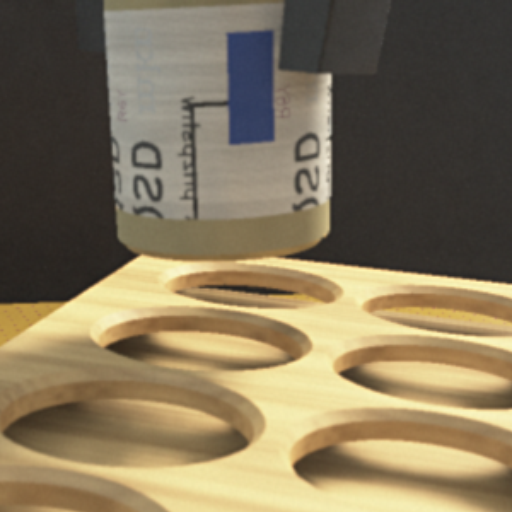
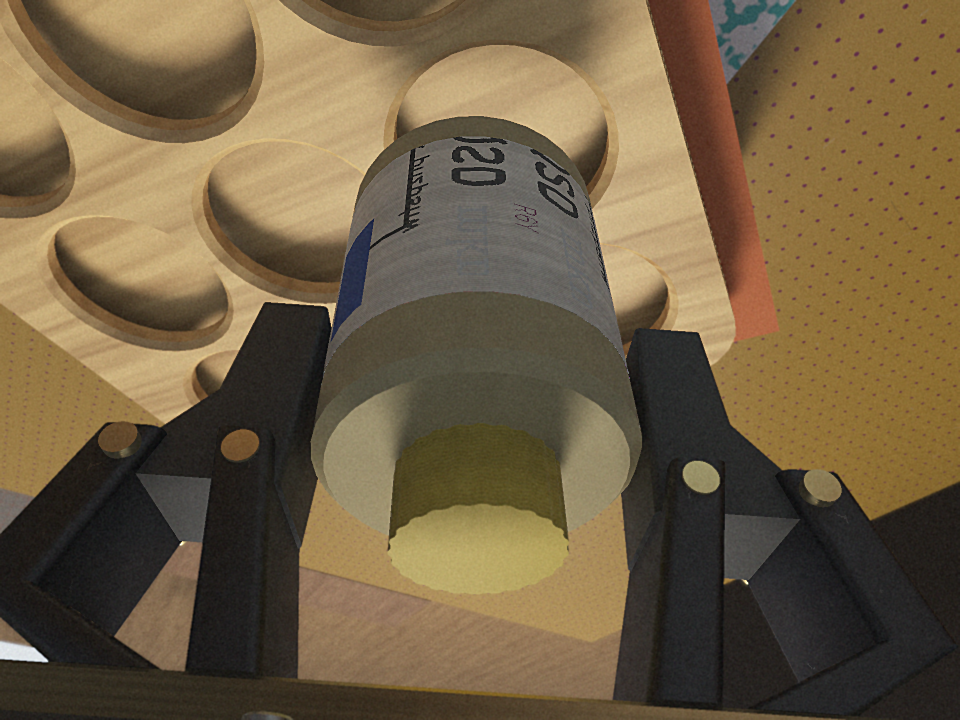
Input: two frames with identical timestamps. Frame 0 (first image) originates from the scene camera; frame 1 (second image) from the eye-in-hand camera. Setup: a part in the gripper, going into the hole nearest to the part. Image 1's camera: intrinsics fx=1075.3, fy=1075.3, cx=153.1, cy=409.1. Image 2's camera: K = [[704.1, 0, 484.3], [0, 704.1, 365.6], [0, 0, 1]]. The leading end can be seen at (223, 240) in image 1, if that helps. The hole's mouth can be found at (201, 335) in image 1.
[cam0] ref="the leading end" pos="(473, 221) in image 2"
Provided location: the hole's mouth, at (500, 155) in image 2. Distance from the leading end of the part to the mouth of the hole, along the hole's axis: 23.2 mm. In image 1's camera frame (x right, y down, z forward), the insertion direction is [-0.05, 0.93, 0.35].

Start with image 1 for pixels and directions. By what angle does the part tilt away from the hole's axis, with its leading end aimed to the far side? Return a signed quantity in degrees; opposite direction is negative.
1

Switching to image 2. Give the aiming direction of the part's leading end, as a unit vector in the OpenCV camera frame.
[-0.02, -0.72, 0.69]

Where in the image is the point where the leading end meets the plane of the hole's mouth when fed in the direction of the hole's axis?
(479, 153)

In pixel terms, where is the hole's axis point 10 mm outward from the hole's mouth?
(498, 183)

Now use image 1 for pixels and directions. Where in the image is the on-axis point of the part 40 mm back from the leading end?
(218, 49)

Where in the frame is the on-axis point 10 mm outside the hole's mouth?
(204, 293)

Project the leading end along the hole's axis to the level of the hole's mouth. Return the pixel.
(215, 340)

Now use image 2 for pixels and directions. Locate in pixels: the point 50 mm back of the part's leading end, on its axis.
(476, 415)

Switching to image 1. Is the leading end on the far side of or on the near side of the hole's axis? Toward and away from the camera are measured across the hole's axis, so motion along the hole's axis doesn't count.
near side

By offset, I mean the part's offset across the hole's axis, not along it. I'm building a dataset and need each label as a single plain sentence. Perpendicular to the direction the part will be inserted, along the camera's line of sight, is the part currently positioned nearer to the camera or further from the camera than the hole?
It is positioned nearer to the camera.

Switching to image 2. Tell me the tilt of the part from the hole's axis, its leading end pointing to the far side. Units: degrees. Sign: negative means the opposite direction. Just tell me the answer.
4

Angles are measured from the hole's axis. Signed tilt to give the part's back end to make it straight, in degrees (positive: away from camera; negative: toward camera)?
+4°
